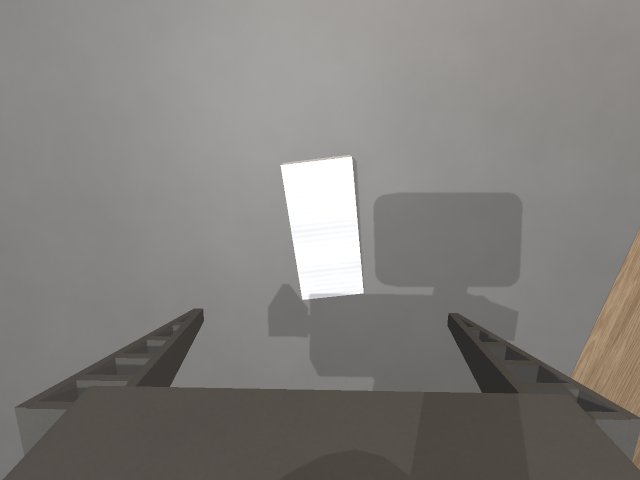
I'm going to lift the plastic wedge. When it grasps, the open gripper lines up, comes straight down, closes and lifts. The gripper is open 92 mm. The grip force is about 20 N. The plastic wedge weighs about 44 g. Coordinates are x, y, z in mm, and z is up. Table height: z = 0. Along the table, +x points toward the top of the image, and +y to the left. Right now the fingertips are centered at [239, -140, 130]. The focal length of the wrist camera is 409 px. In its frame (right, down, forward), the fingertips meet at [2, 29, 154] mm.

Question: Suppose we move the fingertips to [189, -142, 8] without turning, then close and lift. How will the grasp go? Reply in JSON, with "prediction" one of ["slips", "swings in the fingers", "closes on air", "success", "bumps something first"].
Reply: {"prediction": "closes on air"}

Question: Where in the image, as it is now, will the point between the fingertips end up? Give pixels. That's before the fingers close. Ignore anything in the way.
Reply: [326, 306]
